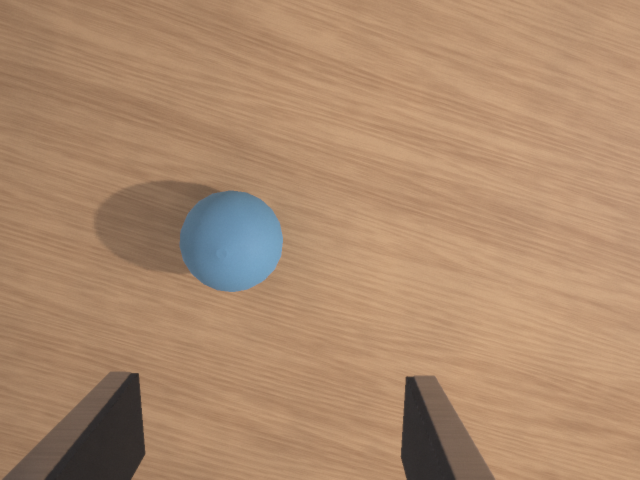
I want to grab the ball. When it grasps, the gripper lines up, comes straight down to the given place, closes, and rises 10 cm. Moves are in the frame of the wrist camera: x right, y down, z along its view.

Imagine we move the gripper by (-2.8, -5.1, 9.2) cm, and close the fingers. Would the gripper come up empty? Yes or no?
No
